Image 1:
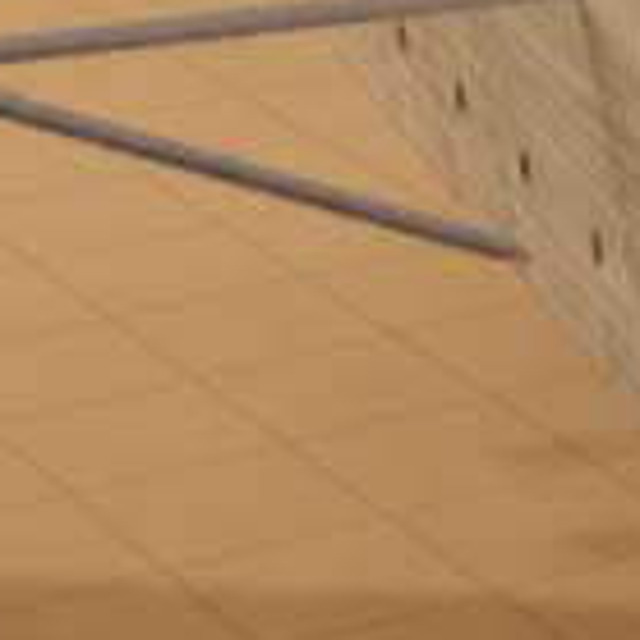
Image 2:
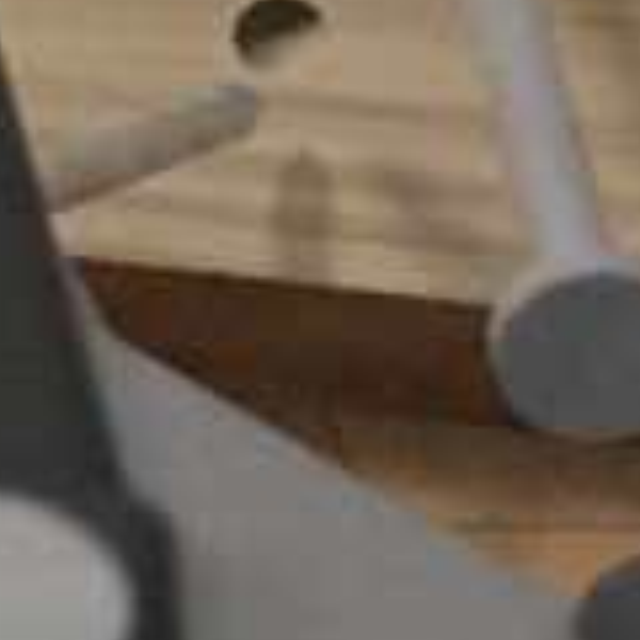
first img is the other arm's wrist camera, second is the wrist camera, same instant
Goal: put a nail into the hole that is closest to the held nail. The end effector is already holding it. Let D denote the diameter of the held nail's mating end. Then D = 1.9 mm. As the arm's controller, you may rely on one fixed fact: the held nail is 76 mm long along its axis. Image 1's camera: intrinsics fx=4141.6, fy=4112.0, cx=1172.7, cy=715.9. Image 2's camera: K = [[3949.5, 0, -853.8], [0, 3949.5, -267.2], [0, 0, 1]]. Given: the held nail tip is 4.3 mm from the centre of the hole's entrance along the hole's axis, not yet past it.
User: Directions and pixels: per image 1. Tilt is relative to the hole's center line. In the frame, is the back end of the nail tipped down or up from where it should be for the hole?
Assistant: up
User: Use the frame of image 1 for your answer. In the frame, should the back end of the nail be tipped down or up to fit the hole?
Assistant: down
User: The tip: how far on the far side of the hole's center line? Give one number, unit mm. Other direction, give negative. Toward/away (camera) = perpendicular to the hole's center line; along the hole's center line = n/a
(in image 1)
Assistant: +0.9
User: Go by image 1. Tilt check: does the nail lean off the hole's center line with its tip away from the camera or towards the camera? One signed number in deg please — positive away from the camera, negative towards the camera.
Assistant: -21
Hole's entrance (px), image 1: (597,250)
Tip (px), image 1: (535,257)
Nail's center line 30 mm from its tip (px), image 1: (123,139)
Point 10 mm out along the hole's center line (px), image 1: (459,269)
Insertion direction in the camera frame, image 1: [0.92, -0.17, 0.35]
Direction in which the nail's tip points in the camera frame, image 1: [0.96, 0.27, 0.06]
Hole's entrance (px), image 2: (280,35)
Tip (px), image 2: (262,99)
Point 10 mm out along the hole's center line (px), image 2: (304,185)
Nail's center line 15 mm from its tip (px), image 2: (89,166)
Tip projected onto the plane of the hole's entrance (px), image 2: (252,38)
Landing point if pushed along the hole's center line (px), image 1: (594,249)
